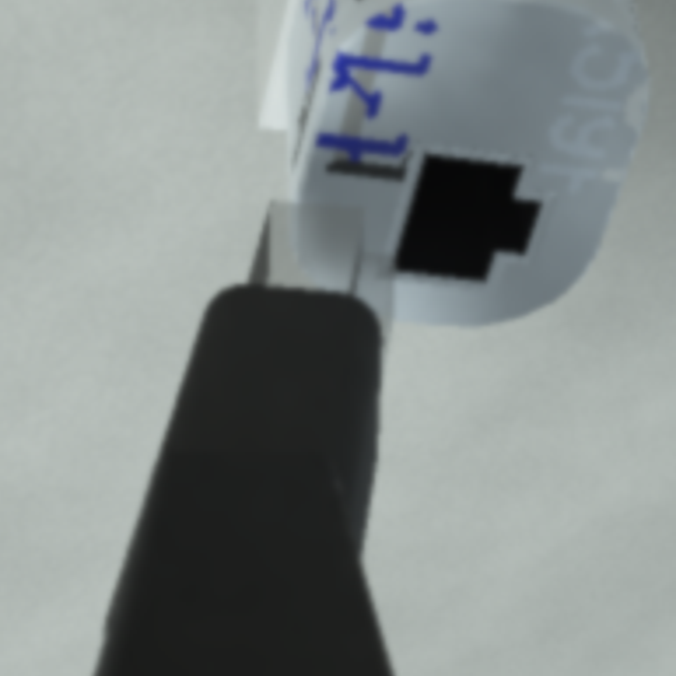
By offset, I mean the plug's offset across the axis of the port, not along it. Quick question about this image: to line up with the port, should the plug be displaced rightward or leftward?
It should be displaced rightward.
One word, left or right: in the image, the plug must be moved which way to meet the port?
right
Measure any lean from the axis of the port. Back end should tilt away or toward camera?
away
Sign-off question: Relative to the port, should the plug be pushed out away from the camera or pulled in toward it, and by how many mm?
Out away from the camera, 3 mm
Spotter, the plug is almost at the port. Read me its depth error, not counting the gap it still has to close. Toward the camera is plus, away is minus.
+3 mm
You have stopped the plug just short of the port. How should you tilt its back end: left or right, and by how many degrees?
Right, 6°
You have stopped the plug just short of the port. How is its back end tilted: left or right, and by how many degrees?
Left, 6°
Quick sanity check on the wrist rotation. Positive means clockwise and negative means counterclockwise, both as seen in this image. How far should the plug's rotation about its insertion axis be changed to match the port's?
10°
